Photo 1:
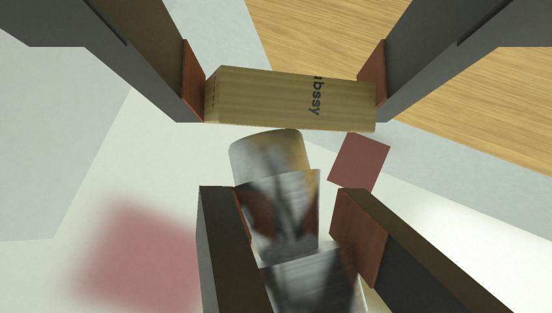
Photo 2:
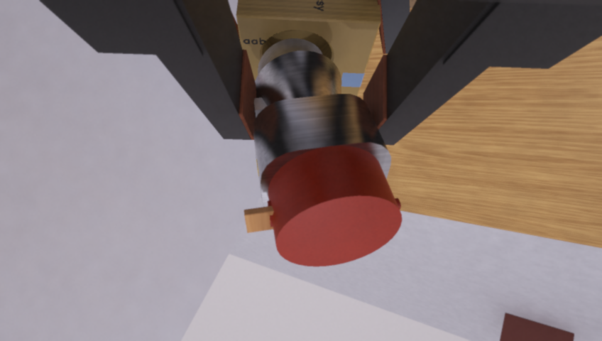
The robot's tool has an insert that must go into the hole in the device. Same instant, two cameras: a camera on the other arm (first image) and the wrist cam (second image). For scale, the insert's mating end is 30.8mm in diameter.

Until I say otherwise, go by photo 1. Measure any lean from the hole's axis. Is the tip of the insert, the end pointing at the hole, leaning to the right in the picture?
No

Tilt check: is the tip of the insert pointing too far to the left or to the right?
left

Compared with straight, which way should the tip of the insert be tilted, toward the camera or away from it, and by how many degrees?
Toward the camera, 15°

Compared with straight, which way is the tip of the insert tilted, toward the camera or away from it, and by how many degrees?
Away from the camera, 15°
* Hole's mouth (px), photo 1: (271, 127)
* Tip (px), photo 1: (264, 140)
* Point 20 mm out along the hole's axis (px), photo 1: (268, 176)
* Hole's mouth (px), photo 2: (296, 57)
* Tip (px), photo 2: (291, 68)
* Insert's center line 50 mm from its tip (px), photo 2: (313, 145)
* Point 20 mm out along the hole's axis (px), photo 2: (295, 94)
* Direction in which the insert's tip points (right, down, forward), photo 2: [-0.17, -0.74, 0.64]
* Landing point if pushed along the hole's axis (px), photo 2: (291, 58)
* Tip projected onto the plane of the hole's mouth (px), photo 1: (265, 126)

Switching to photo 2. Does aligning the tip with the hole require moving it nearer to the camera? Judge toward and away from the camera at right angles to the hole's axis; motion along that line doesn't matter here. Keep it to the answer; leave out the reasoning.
Yes

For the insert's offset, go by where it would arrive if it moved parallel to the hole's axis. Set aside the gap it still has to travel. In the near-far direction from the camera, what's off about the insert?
It's too far from the camera.
